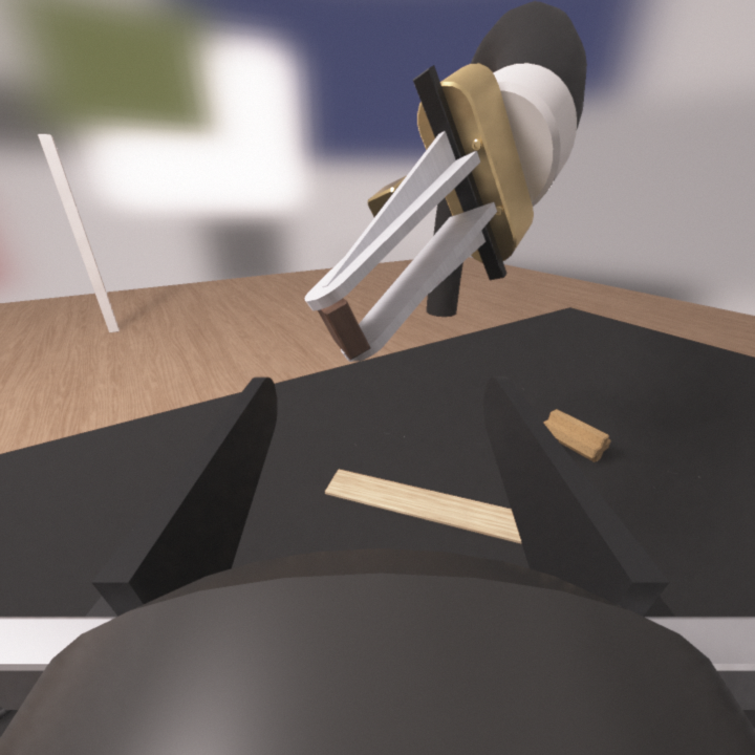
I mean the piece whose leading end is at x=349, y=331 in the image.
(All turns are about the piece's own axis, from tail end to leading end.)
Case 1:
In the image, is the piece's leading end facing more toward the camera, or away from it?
toward
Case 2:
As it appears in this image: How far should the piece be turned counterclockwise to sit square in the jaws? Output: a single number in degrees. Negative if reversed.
6
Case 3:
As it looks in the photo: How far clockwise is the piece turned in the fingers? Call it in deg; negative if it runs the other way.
6
